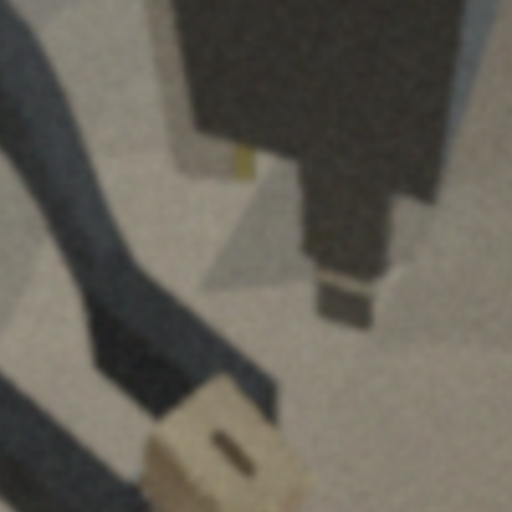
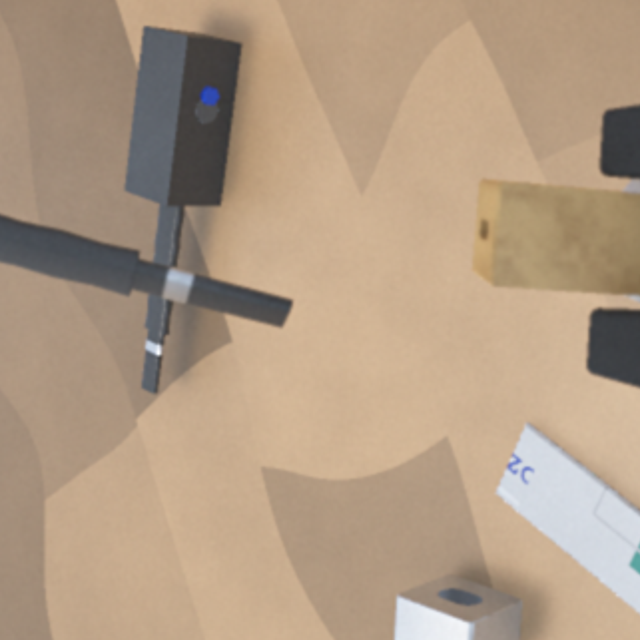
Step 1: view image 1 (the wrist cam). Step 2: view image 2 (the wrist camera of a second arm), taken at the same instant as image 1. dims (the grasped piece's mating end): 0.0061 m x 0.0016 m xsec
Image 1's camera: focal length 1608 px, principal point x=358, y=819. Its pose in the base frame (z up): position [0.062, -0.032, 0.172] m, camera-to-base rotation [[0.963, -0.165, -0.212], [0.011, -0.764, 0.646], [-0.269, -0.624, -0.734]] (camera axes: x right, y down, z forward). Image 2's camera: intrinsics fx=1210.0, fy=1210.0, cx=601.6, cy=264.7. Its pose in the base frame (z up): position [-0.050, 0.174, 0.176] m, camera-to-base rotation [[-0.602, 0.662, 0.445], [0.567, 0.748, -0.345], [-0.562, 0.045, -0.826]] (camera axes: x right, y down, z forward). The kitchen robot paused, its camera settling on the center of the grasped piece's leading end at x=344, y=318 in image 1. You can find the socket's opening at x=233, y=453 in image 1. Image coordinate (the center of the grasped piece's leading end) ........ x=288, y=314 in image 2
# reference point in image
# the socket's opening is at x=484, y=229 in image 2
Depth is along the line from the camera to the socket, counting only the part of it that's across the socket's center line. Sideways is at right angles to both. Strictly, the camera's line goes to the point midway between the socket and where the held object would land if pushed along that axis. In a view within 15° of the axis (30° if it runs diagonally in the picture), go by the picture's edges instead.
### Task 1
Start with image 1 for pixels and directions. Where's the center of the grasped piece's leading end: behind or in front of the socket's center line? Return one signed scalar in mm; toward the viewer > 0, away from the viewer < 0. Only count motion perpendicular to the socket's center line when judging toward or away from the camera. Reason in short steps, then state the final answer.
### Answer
Image 1: leading end at x=344, y=318, socket at x=233, y=453
Image 2: leading end at x=288, y=314, socket at x=484, y=229
Let g be the gap along the axis, d the offset away from image 1's camera, and s the offset to the right in image 1
s ≈ 5.1 mm
In image 1 it looks 16.8 mm out along the axis: 0.37 g + 0.93 d - 0.03 s = 16.8
In image 2 it looks 20.9 mm out along the axis: 0.99 g - 0.05 d + 0.13 s = 20.9
Solving: g = 20.9 mm, d = 9.9 mm
=> -9.9
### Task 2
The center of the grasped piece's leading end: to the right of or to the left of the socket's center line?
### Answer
Right
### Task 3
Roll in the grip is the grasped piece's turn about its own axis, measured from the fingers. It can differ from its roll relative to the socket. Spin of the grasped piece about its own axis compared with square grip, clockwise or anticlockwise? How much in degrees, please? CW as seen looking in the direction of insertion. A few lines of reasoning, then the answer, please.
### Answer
Across its leading end, its midline runs from x=316, y=309 to x=372, y=327
Square in the fingers, that would run from x=314, y=318 to x=373, y=319
So it's rolled about 17° clockwise
=> Clockwise, 17°
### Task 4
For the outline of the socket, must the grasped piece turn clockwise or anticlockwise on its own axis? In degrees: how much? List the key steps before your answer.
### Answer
Across its leading end, its midline runs from x=316, y=309 to x=372, y=327
Matched to the socket, that would run from x=324, y=296 to x=364, y=340
So it's rolled about 30° anticlockwise
=> Clockwise, 30°
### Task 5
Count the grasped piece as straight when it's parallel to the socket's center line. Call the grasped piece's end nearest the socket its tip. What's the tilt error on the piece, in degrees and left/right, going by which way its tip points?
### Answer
8° right
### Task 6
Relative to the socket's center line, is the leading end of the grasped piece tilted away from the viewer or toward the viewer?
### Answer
Away
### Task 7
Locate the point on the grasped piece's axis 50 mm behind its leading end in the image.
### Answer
x=349, y=71
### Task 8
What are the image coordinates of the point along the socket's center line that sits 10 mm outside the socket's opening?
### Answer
x=246, y=420
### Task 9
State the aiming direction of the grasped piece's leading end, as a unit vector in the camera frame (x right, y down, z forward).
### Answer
[-0.02, 0.04, 1.00]
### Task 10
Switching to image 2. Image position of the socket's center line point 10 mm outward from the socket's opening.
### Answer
x=395, y=222
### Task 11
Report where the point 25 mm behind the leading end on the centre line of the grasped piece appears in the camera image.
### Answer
x=51, y=252
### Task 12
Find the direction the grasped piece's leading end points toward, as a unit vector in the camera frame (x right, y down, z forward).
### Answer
[0.91, 0.27, 0.31]
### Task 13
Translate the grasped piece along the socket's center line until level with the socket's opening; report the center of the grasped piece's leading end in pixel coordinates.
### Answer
x=475, y=325
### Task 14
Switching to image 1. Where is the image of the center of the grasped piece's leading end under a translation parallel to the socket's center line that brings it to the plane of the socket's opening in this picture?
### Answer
x=307, y=398
